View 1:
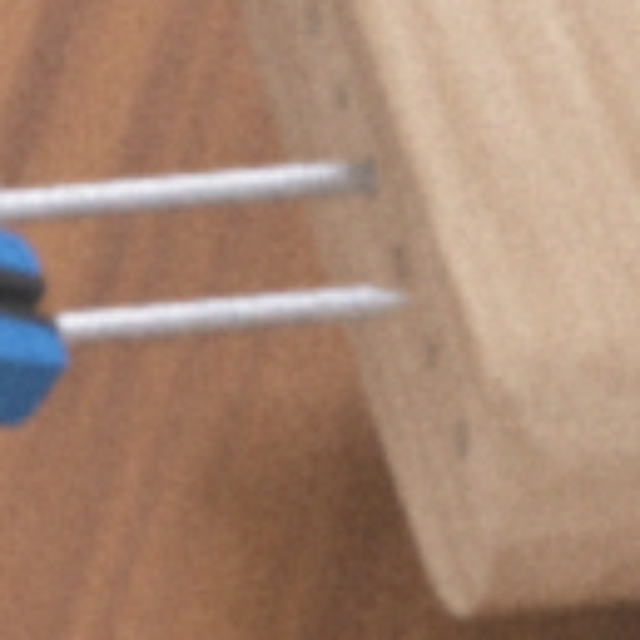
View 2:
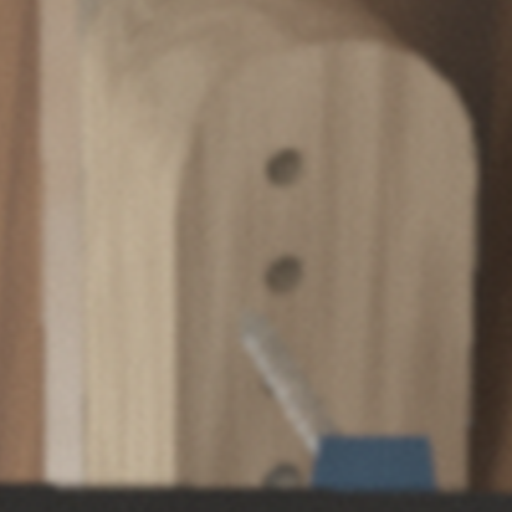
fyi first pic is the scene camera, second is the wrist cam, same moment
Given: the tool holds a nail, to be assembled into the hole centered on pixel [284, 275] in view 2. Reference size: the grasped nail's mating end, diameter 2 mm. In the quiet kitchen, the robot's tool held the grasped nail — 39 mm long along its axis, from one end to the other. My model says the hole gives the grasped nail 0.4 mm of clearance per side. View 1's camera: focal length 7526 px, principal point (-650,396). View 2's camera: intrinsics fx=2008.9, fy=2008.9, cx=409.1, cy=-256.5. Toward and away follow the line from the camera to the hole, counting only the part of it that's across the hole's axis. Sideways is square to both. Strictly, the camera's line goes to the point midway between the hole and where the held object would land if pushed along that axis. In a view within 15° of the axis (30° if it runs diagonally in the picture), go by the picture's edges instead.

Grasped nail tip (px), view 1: (414,300)
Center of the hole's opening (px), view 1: (430,349)
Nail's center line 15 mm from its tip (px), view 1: (180,322)
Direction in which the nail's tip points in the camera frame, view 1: [0.99, -0.09, 0.13]
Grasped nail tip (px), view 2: (242,308)
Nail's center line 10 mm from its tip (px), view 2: (290,384)
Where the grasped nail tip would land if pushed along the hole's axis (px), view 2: (237,300)
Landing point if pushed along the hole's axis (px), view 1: (432,299)
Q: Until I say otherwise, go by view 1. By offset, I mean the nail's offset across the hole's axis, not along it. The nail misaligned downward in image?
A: No
